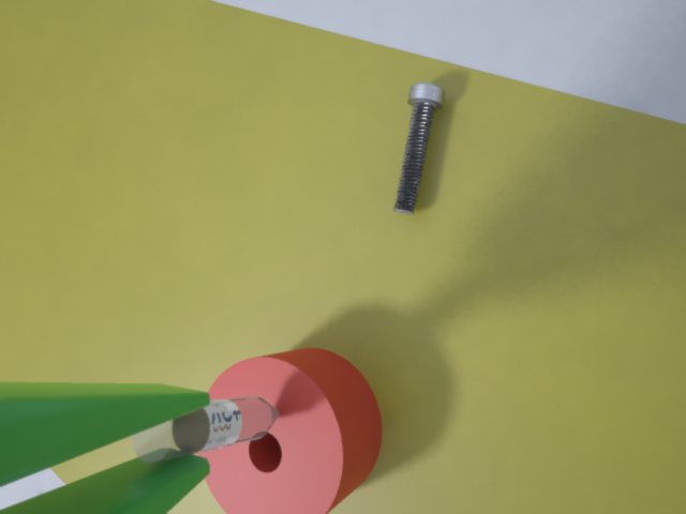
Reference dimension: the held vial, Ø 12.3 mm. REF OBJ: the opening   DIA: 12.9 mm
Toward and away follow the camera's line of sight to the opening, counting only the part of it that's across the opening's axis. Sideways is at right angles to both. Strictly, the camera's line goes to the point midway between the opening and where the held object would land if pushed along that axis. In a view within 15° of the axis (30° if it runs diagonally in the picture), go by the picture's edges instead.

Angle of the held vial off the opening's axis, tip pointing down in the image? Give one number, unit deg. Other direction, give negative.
6

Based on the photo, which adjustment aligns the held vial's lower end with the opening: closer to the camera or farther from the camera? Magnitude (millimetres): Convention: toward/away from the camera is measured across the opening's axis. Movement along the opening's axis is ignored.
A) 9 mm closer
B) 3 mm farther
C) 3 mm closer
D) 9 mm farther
D

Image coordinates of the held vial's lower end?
[275, 414]

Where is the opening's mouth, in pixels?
[264, 452]

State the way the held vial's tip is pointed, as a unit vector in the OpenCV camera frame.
[0.43, 0.19, 0.88]

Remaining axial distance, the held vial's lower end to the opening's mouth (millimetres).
0 mm

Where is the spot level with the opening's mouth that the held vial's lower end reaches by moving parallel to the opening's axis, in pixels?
[275, 413]

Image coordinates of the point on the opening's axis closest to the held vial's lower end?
[264, 452]
